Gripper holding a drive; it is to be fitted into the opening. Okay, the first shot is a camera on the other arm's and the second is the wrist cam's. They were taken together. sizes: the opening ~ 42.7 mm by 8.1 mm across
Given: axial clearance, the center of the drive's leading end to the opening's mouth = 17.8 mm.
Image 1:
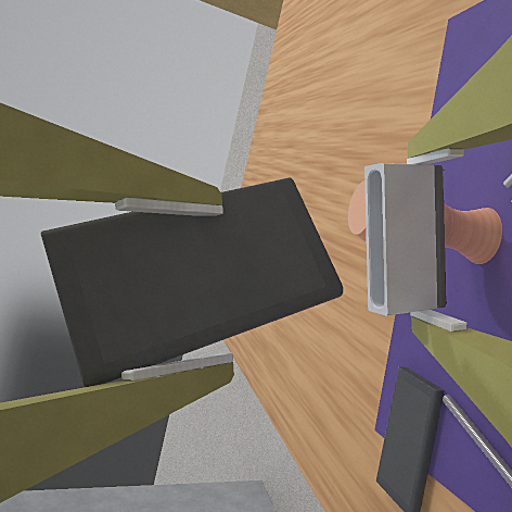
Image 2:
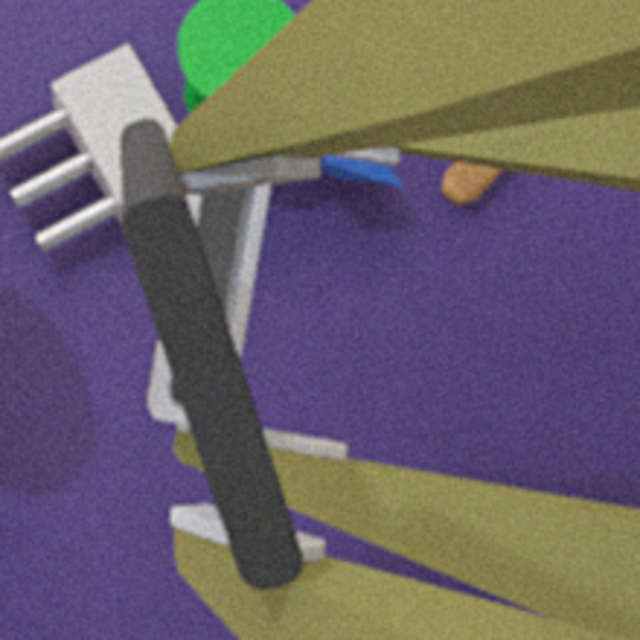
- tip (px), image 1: (314, 235)
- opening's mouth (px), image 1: (375, 239)
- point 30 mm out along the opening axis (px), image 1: (285, 243)
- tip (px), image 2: (182, 256)
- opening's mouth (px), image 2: (215, 277)
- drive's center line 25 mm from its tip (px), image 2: (191, 296)
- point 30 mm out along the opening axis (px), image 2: (235, 276)
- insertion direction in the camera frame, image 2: [0.02, -0.02, 1.00]
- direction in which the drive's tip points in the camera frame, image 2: [0.04, -0.24, 0.97]
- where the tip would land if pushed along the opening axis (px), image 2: (174, 258)
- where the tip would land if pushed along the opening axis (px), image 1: (365, 233)
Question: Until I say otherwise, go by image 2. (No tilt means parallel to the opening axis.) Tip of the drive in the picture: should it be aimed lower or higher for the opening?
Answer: lower
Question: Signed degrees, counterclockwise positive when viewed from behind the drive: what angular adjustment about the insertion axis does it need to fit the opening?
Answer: -28
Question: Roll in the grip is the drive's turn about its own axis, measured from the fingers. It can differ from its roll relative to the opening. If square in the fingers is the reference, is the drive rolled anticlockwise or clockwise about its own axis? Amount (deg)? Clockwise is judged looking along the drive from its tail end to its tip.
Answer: 18° anticlockwise
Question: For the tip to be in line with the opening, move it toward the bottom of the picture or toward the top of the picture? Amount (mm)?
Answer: 3 mm down
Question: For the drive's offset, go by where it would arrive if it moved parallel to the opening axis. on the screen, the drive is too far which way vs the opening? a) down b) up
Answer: b
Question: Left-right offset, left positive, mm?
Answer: 6 mm
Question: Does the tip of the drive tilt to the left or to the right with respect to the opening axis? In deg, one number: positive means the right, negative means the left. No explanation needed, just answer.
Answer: 1
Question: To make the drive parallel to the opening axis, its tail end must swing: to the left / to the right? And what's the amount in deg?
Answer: 1° right
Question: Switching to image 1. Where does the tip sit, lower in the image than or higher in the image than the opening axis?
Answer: higher
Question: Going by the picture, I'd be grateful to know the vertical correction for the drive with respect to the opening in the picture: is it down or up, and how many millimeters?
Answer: Down, 2 mm
